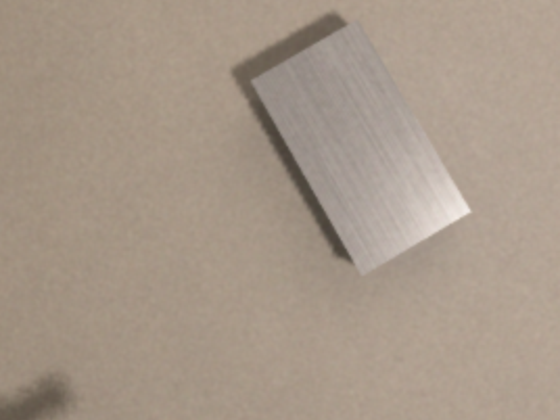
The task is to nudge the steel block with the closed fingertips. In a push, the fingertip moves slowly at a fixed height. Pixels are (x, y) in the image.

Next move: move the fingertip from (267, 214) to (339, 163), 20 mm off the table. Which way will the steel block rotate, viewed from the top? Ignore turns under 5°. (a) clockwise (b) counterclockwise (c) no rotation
c
